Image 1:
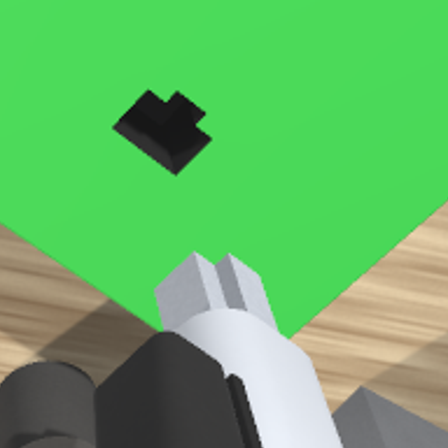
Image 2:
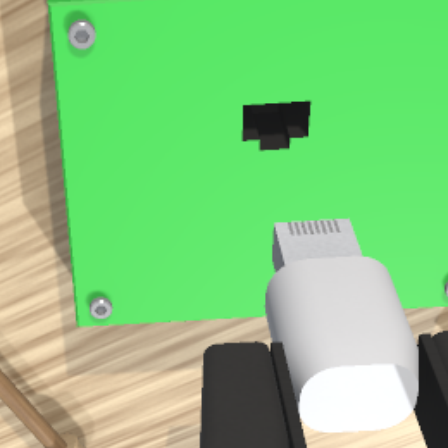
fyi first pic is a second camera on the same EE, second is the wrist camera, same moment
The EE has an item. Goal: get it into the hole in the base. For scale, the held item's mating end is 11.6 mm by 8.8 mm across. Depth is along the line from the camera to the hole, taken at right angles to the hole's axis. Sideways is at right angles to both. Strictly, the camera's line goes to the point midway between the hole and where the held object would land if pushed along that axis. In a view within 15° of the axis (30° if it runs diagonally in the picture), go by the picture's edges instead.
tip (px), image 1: [209, 294]
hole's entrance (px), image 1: [162, 133]
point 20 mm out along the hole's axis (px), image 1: [183, 208]
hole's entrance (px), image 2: [276, 121]
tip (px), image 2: [309, 237]
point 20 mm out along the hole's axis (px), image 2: [292, 176]
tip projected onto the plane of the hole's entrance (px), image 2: [274, 120]
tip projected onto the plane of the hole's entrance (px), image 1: [162, 134]
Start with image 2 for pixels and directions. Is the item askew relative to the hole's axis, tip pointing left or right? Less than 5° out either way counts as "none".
none
